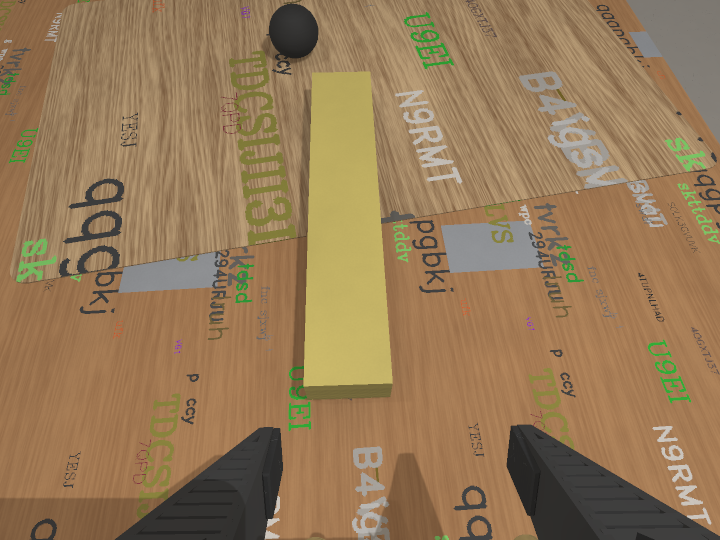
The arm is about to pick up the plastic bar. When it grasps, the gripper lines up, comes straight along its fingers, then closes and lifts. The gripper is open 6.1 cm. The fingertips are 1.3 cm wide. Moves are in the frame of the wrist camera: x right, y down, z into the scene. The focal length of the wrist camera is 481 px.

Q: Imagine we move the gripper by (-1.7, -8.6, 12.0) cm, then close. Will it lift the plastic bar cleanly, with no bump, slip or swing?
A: Yes.

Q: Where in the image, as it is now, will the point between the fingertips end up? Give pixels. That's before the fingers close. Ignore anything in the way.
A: (345, 195)

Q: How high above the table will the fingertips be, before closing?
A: 1.2 cm
